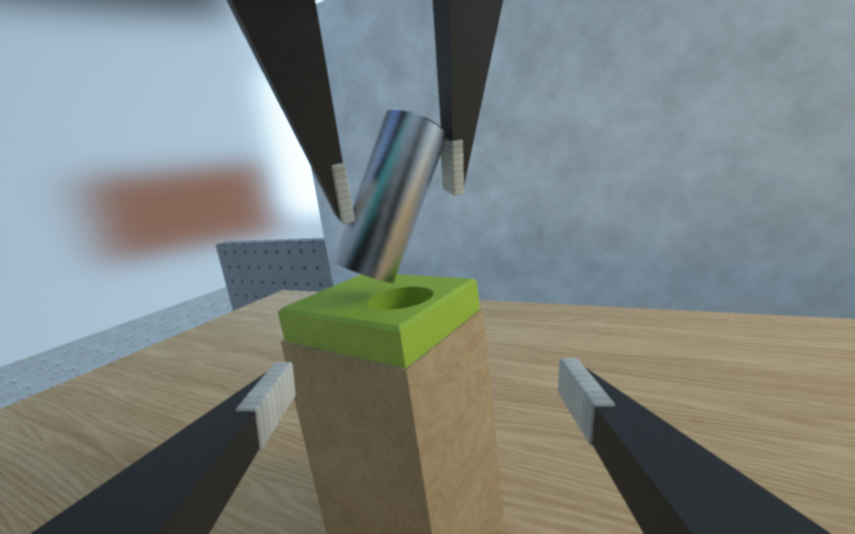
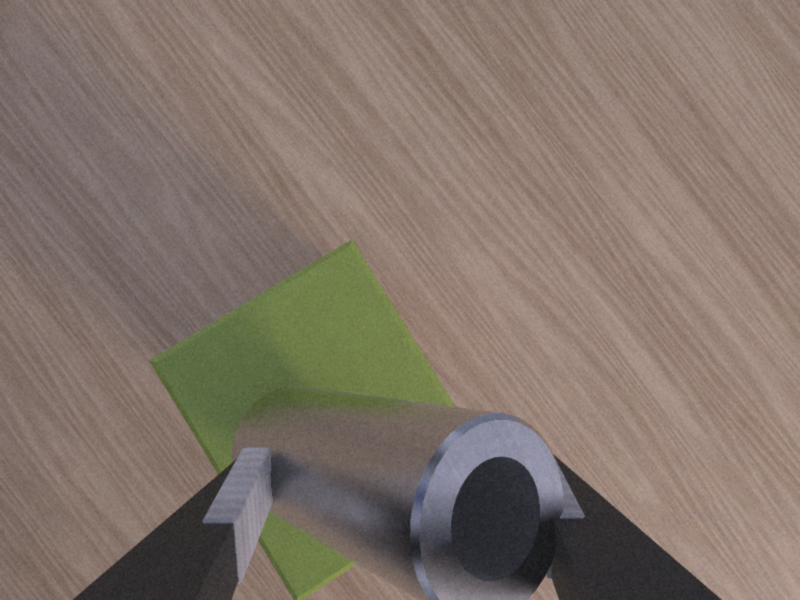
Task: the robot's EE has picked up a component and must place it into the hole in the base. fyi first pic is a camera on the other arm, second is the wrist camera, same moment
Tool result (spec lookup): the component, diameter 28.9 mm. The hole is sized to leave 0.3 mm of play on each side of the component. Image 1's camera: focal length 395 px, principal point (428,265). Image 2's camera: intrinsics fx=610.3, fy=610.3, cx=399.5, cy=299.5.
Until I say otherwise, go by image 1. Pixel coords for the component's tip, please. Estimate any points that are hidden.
(363,271)

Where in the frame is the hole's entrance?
(400,297)

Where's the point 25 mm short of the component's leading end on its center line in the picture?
(382,218)

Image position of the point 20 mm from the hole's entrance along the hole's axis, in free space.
(393,253)

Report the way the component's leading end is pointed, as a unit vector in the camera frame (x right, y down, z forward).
[-0.34, 0.94, 0.02]

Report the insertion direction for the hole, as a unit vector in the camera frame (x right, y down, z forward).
[0.13, 0.96, 0.24]

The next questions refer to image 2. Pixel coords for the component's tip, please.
(292,448)

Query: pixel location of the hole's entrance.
(346,474)

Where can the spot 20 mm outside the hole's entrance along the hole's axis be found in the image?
(344,494)

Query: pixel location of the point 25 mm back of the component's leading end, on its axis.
(344,466)

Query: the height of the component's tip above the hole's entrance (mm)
12.8

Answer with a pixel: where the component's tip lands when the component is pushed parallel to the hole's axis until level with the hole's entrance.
(297,439)

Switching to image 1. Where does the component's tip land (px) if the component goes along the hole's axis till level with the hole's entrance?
(368,299)

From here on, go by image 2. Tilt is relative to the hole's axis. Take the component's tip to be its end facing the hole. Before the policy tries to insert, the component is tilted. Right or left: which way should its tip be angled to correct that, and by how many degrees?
Right, 30 degrees

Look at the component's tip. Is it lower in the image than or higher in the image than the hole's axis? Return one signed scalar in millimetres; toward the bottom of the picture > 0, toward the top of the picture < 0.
-9.0

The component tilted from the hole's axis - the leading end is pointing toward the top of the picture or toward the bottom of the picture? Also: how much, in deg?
0°
